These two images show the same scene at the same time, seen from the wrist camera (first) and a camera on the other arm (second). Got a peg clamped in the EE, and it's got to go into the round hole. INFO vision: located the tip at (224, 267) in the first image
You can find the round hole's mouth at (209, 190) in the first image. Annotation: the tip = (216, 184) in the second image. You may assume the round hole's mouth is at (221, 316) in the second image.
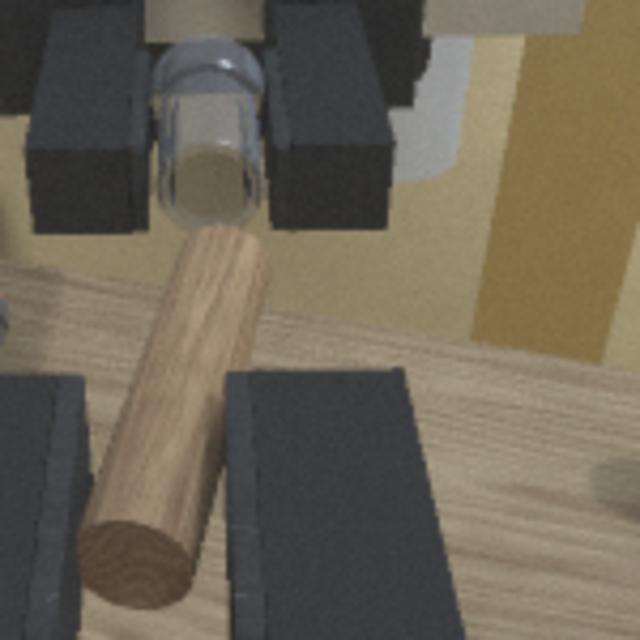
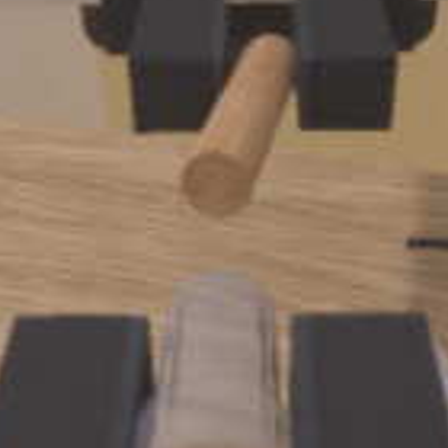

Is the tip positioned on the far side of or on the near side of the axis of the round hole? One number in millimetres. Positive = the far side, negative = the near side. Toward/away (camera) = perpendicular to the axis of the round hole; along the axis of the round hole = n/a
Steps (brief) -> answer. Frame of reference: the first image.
The first image: tip at (224, 267), round hole at (209, 190)
The second image: tip at (216, 184), round hole at (221, 316)
Let g be the gap along the axis, d the offset away from the first image's camera, and s the offset to the right in the first image
s ≈ 1.3 mm
In the first image it looks 8.1 mm out along the axis: 0.47 g + 0.88 d - 0.01 s = 8.1
In the second image it looks 18.2 mm out along the axis: 0.59 g - 0.81 d - 0.02 s = 18.2
Solving: g = 25.1 mm, d = -4.2 mm
Answer: -4.2
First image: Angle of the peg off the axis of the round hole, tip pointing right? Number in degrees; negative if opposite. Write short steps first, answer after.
Tip at (224, 267)
30 mm back along its center line: (169, 444)
If it were straight, that would be at (232, 445)
The difference has a component of 62.5 px left
At about 11.23 px/mm, that's 62.5 / 11.23 = 5.6 mm
Its back end leans asin(5.6 / 30) = 11° that way, so its tip points right
Answer: 11
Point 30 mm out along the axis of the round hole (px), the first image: (213, 325)
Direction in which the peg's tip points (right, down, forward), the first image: [0.19, -0.66, 0.73]
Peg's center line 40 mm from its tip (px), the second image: (265, 76)
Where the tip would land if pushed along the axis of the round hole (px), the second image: (210, 287)
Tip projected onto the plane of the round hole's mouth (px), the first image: (219, 158)
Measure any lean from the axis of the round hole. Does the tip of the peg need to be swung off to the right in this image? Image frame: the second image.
Yes.
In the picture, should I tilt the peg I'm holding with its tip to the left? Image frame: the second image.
No
